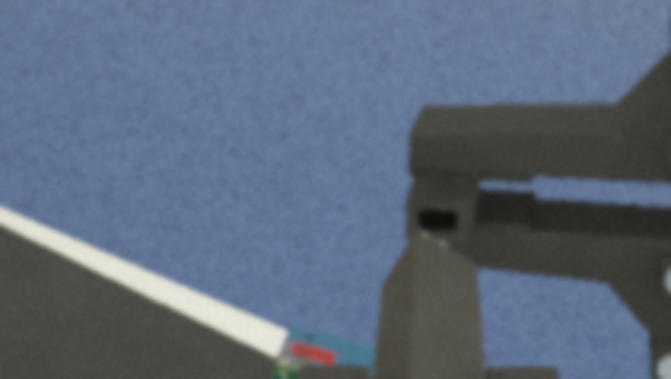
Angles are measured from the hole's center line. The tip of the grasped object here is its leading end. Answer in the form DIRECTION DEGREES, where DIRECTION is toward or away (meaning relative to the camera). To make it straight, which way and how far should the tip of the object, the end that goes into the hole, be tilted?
toward 5
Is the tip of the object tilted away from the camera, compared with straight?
Yes
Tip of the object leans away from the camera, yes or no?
Yes
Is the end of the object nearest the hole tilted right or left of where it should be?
left
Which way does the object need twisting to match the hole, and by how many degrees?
Counterclockwise, 30°
